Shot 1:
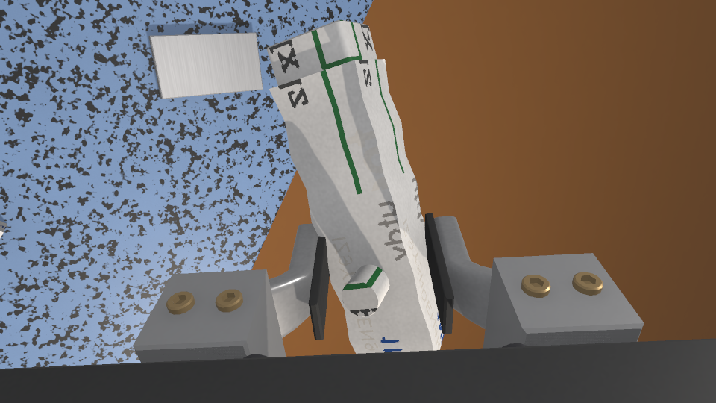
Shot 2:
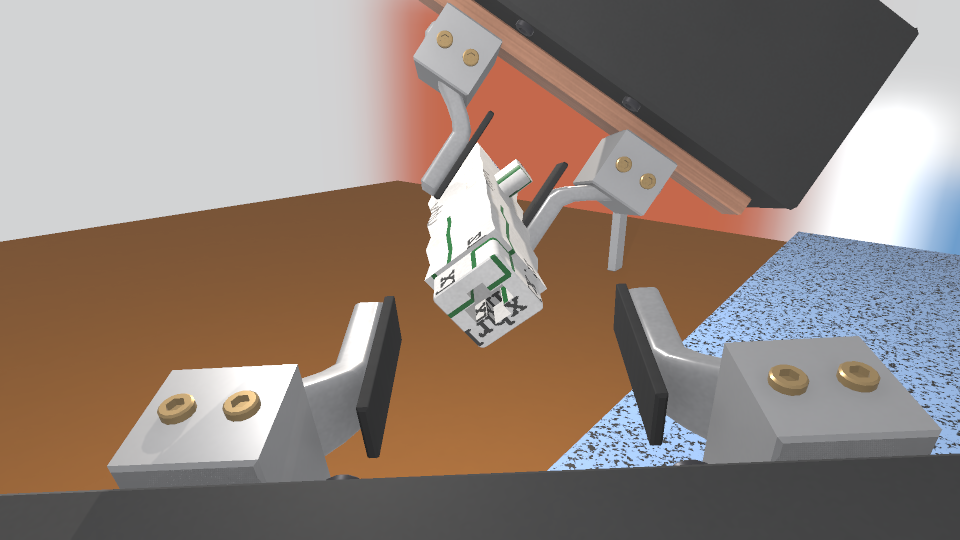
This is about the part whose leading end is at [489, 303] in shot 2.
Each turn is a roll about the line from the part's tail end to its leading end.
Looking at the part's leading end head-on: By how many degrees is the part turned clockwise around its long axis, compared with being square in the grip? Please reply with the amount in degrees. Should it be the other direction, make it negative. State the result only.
19
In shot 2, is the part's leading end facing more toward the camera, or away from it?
toward
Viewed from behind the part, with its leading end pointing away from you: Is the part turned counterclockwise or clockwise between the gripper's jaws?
counterclockwise
